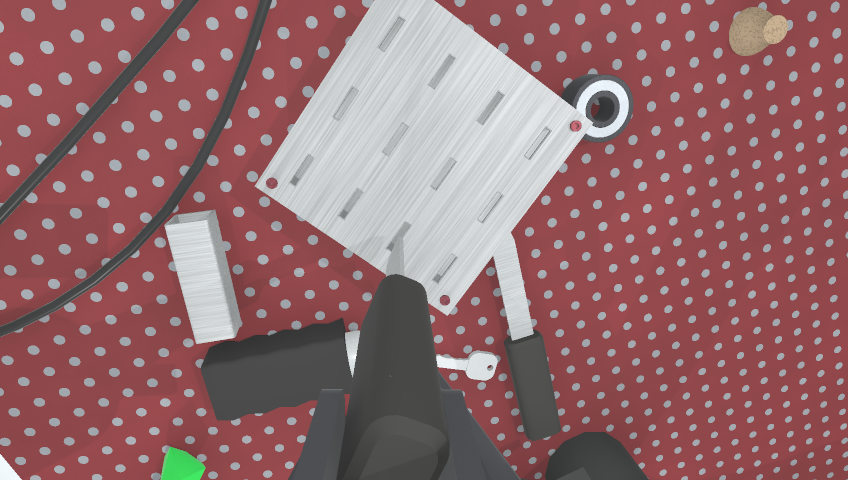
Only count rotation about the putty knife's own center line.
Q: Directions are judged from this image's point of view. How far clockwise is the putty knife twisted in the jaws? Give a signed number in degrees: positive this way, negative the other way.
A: 22

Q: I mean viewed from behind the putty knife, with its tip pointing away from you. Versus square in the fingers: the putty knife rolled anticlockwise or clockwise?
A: clockwise
